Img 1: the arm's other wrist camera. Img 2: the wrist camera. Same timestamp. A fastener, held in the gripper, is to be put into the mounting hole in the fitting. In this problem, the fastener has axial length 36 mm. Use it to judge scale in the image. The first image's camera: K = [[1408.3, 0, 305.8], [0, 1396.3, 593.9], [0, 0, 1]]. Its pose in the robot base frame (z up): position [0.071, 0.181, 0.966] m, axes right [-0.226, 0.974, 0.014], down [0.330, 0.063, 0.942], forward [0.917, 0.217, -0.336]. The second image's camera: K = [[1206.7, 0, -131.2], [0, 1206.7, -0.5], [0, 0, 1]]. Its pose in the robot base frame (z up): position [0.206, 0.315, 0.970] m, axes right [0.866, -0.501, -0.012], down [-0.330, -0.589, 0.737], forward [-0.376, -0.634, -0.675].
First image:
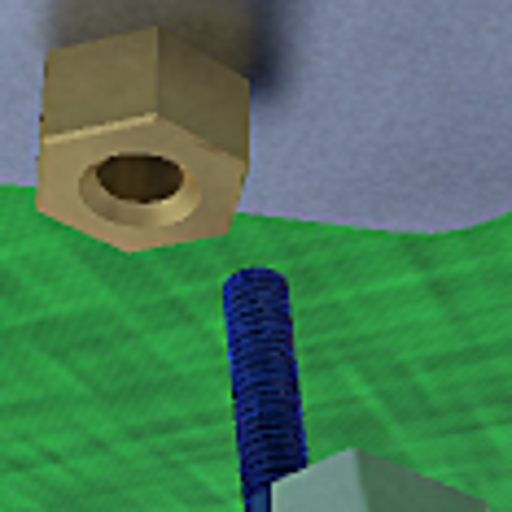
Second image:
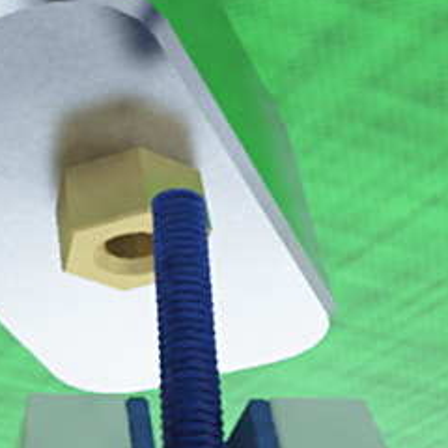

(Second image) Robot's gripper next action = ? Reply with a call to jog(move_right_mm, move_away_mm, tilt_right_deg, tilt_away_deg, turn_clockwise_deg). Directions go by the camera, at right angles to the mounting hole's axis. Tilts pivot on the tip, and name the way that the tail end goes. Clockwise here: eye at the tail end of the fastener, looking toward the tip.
jog(-5.7, 13.3, 6, 3, 0)
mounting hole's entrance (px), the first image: [140, 192]
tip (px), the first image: [254, 285]
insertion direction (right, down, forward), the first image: [-0.01, -0.94, 0.34]
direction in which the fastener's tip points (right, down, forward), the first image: [-0.10, -0.91, 0.40]
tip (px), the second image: [178, 202]
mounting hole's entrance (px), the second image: [135, 254]
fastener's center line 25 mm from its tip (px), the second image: [191, 422]
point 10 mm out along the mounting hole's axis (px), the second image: [147, 331]
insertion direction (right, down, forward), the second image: [0.01, -0.74, 0.68]
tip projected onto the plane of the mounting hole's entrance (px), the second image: [175, 187]
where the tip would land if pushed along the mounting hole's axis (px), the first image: [254, 266]
